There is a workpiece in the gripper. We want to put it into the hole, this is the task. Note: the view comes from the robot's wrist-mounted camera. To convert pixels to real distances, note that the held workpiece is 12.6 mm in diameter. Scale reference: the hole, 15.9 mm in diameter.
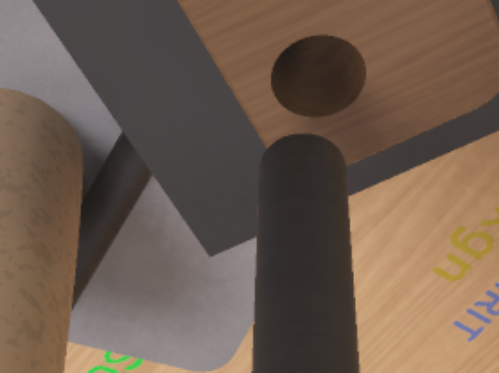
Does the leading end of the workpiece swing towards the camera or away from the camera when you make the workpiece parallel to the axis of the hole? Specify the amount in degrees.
1.3° towards

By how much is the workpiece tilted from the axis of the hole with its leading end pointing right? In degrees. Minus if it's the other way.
6.4

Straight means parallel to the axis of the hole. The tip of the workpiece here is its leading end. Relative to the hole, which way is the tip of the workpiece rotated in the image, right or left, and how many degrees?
Right, 6.4 degrees

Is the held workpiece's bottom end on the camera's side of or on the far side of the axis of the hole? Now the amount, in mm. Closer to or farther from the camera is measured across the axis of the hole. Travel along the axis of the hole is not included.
2 mm to the camera's side

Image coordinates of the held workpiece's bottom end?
(302, 168)

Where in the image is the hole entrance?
(318, 77)

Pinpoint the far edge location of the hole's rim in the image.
(327, 115)

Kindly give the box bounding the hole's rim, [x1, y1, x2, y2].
[270, 35, 366, 117]

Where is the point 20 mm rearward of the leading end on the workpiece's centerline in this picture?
(304, 259)

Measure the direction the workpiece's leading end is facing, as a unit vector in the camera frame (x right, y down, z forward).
[0.00, -0.55, 0.83]

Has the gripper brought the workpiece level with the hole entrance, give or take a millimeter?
no

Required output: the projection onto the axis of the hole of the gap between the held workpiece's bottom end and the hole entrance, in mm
26

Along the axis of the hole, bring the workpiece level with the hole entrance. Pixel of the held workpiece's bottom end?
(283, 75)

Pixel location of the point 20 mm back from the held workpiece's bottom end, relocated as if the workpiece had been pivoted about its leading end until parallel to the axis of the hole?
(321, 258)
